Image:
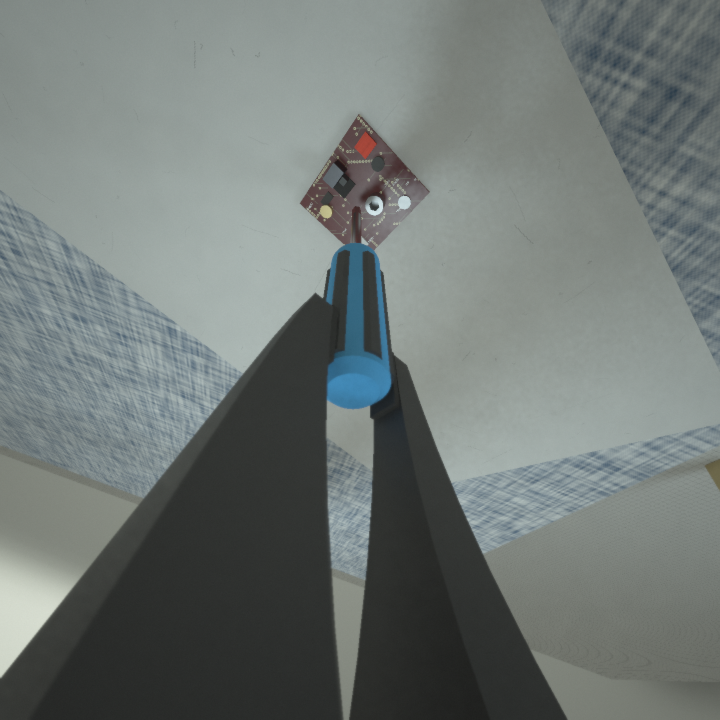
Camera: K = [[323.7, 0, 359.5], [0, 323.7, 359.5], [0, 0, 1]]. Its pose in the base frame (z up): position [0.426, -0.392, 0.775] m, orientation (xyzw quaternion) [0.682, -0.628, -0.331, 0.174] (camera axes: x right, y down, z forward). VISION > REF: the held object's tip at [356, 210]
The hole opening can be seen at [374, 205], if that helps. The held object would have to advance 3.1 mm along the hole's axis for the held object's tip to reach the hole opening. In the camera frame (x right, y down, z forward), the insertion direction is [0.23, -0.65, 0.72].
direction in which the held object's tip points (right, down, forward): [0.00, -0.68, 0.73]
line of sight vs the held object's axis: 18 degrees
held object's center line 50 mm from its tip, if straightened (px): [329, 246]
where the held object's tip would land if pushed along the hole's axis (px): [358, 208]
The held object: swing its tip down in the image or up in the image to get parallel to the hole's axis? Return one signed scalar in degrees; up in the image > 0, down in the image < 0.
-1
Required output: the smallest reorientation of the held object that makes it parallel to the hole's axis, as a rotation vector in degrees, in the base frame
[-13, 1, 0]
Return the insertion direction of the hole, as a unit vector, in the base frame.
[0.00, 0.00, -1.00]
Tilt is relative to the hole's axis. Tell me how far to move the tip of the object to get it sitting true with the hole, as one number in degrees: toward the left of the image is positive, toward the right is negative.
-13°
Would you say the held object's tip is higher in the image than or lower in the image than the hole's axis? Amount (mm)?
lower, 2.1 mm
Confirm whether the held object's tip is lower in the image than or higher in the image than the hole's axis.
lower
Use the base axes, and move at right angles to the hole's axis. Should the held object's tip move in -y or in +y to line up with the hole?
-y
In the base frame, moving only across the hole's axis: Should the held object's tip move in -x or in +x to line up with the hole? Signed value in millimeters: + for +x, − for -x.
2.0
